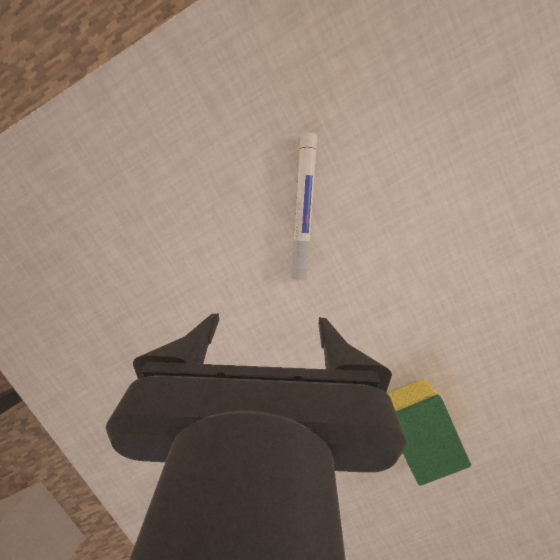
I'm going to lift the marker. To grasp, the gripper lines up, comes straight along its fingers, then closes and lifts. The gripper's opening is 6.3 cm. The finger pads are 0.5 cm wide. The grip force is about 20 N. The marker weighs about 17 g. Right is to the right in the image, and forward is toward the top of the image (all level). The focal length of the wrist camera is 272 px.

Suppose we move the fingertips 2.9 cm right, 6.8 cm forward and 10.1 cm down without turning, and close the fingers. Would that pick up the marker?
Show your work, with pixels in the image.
Open fingertips: (272, 214) and (339, 216)
Their height above the table: 2.5 cm
Way in: clear.
Between the pads: nothing. They close 0.9 cm short of it.
Answer: No.
